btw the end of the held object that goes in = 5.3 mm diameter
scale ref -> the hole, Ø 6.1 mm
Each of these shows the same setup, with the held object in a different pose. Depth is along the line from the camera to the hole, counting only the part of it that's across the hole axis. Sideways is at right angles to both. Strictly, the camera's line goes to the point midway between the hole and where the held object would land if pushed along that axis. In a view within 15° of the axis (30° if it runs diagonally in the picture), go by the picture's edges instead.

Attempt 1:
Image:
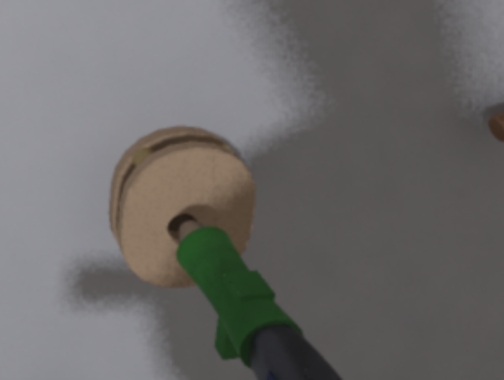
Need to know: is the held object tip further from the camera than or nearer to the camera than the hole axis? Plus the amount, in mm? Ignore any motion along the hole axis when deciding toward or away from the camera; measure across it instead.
1 mm nearer

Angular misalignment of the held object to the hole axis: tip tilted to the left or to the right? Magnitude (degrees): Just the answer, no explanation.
2° left

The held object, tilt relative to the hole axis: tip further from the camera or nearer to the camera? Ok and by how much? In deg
3° nearer
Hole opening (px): [182, 226]

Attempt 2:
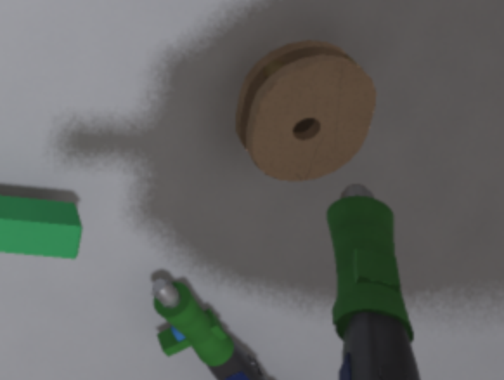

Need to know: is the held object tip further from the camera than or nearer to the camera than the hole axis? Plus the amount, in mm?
11 mm nearer

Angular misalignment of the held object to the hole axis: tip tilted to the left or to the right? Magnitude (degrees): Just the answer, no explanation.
20° right
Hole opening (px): [306, 129]

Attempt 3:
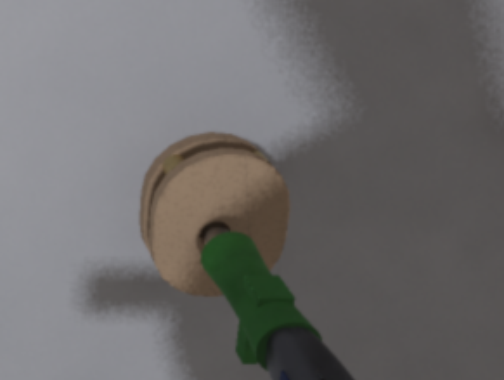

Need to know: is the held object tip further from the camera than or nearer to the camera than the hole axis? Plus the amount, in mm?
0 mm

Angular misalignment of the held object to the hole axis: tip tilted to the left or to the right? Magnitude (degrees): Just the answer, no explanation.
0°

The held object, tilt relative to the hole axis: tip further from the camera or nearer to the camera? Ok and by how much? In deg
0°
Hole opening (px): [215, 234]

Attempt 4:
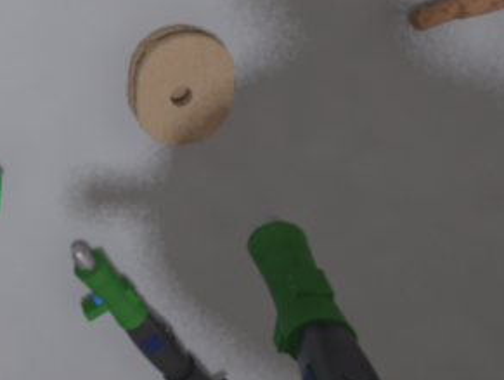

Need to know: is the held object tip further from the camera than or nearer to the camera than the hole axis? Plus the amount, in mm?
5 mm nearer

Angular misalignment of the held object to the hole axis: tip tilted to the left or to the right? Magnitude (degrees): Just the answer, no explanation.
9° right
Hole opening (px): [181, 96]

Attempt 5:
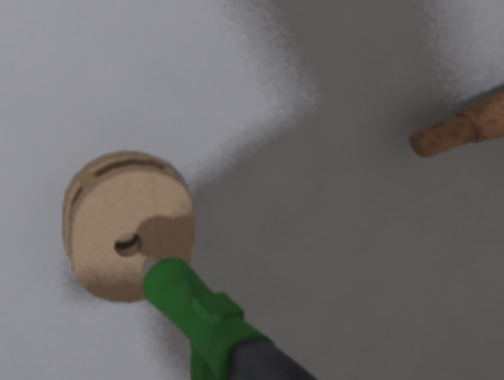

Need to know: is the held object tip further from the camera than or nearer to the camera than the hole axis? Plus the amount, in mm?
3 mm nearer

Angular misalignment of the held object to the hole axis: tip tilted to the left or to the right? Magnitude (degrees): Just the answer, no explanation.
11° left

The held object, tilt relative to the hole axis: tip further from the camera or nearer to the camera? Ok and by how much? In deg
0°
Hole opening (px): [128, 245]

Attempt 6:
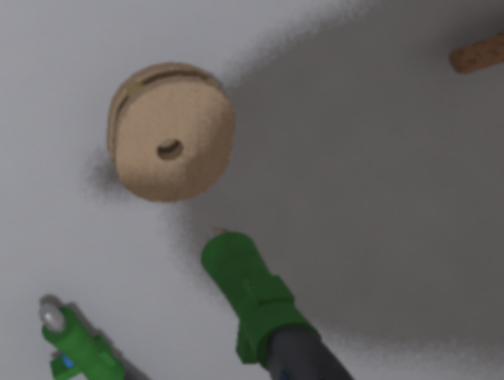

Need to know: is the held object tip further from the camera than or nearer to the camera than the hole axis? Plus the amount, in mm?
2 mm further

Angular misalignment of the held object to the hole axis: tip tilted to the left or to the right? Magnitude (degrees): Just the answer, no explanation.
3° left

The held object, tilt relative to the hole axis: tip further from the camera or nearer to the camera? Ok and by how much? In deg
5° further
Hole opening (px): [169, 149]

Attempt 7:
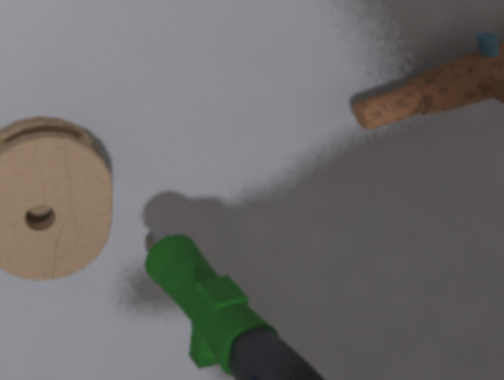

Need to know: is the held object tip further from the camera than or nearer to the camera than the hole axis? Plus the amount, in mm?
11 mm further

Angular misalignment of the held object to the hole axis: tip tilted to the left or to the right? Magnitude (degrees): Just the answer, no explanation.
10° left

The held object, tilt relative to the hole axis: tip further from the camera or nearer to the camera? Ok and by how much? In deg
5° nearer
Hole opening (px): [40, 217]
